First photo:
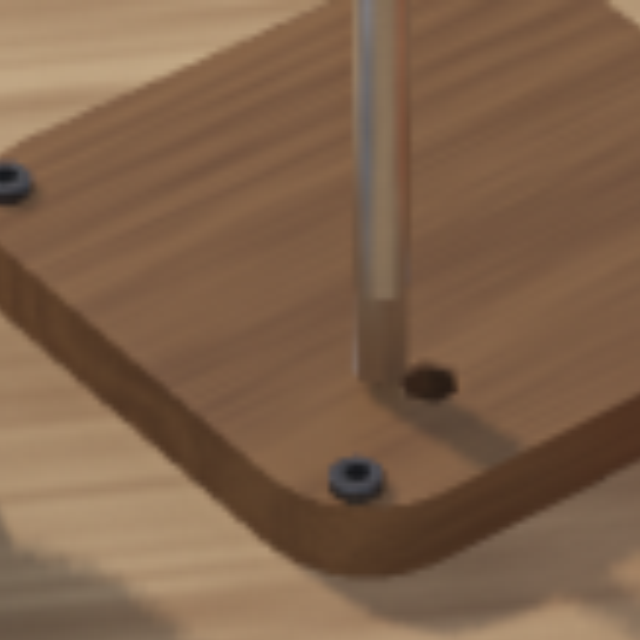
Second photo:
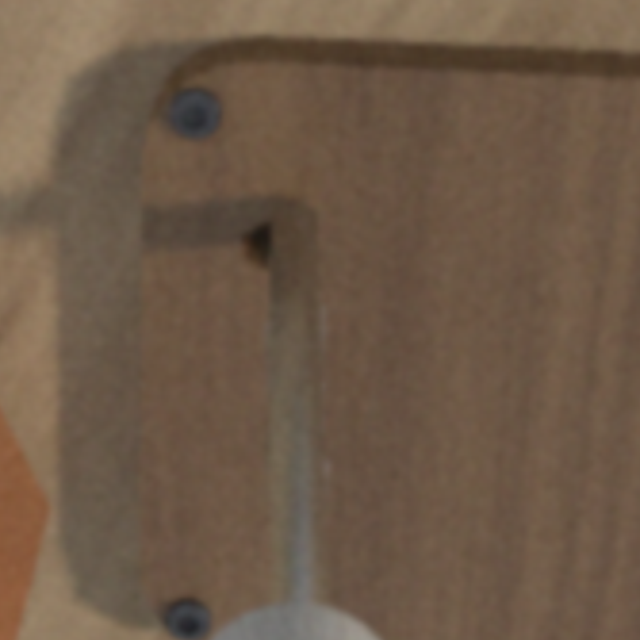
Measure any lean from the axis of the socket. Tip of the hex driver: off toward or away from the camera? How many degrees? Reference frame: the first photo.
Toward, 2°
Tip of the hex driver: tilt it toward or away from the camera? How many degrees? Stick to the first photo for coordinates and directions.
Away, 2°
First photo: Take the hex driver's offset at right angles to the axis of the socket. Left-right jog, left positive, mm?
-4.6 mm
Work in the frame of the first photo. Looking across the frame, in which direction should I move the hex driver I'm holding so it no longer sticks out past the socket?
To the right.
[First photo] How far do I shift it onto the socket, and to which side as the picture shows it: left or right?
4.6 mm to the right
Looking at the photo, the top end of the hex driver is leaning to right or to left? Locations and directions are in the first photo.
left
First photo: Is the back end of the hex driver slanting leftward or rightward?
It slants leftward.
